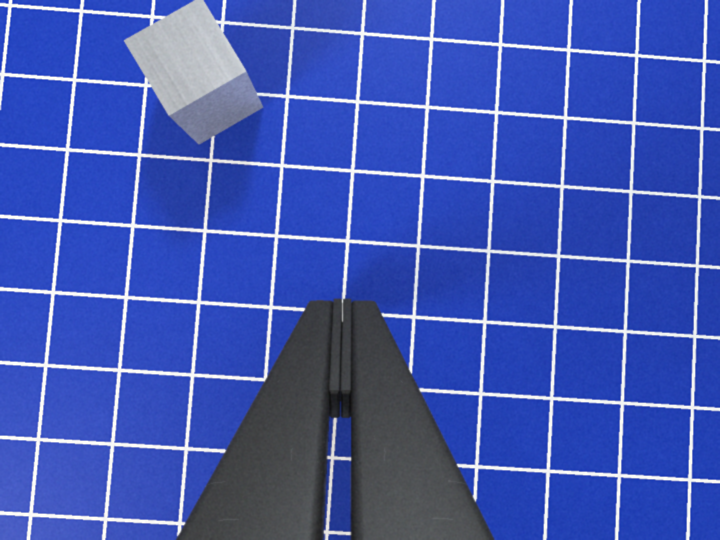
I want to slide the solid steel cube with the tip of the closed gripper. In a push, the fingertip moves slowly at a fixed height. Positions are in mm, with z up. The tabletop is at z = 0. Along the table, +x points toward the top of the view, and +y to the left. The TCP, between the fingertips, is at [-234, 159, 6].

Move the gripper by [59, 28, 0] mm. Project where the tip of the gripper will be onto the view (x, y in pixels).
[240, 94]

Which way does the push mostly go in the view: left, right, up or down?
up

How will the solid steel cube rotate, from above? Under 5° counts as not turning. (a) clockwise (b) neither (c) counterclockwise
c

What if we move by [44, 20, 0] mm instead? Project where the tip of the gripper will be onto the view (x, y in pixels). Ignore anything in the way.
[268, 150]
